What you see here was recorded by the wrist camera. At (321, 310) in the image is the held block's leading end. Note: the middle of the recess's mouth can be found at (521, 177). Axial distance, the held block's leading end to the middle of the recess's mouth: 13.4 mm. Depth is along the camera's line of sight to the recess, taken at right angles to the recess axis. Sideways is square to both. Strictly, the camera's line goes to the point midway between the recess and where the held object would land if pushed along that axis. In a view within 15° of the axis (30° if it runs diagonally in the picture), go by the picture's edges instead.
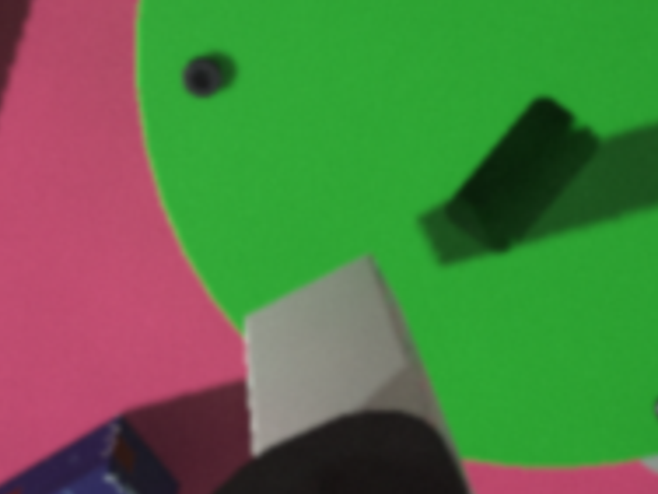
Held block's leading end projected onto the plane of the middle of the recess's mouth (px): (317, 263)
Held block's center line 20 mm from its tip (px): (343, 400)
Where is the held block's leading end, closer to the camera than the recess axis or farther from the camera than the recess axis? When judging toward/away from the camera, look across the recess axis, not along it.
Farther
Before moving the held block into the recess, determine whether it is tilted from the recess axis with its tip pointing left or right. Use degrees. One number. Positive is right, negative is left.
-3
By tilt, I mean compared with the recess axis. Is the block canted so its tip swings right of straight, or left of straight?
Left
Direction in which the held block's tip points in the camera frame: [-0.08, -0.40, 0.91]
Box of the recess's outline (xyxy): [437, 88, 608, 259]
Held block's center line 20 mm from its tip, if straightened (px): (330, 402)
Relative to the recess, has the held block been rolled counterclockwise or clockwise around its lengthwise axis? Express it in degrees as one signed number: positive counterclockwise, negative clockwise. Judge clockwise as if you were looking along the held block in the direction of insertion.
-26
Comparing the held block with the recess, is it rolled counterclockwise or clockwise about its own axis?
Clockwise
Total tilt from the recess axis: 4°
